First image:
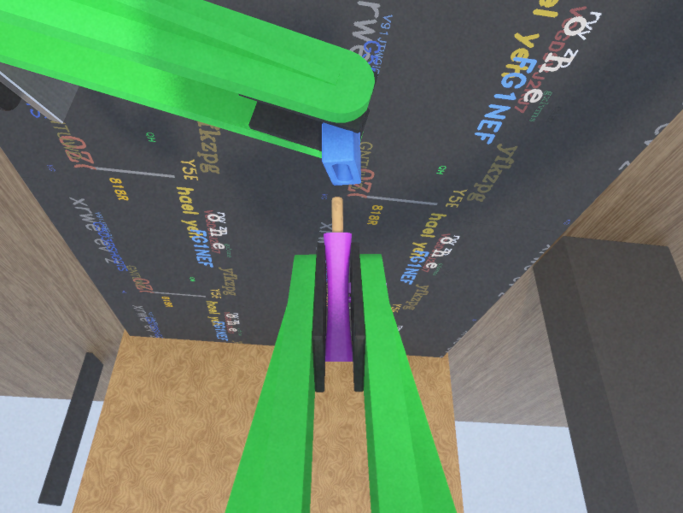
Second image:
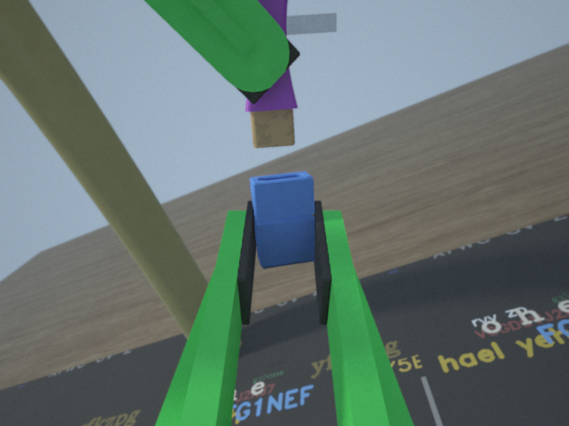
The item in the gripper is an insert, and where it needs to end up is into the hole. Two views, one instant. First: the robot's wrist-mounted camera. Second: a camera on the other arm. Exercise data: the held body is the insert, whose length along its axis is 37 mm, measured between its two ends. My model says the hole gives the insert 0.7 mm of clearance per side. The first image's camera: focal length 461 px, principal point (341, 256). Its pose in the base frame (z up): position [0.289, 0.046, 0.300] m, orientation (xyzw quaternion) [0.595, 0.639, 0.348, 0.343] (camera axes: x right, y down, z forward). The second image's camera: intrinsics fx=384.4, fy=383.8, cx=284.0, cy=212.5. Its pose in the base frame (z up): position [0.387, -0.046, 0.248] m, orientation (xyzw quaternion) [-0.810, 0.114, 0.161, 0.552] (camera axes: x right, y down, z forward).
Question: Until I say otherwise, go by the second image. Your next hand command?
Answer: Twist the insert 9° counterclockwise, as seen from its rear end. Shift the insert 1.1 mm right and 1.4 mm to the far side. Then guide it straight in.

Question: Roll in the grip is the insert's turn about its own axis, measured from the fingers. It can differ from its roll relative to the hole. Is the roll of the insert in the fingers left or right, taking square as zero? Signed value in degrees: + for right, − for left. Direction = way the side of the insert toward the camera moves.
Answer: 0

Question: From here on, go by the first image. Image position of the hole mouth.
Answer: (342, 173)

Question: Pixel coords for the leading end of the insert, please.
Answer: (337, 204)

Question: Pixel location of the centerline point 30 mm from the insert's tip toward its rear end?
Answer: (338, 330)

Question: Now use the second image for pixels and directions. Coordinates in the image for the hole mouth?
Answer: (280, 176)

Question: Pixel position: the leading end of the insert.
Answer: (274, 146)

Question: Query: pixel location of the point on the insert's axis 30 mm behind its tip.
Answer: (264, 12)

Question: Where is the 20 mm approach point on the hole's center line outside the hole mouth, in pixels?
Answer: (275, 96)

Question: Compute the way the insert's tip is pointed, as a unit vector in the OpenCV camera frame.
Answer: [0.07, 0.95, 0.31]

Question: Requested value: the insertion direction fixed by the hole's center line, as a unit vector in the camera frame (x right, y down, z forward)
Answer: [0.07, 0.95, 0.31]

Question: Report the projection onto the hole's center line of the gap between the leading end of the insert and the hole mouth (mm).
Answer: 8.2 mm

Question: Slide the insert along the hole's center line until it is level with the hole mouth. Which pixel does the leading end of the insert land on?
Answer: (276, 178)

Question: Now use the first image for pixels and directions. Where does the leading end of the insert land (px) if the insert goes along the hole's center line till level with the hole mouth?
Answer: (337, 172)

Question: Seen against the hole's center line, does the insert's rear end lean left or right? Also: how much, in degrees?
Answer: 0°

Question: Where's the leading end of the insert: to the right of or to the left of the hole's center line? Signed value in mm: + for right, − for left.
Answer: -1.4
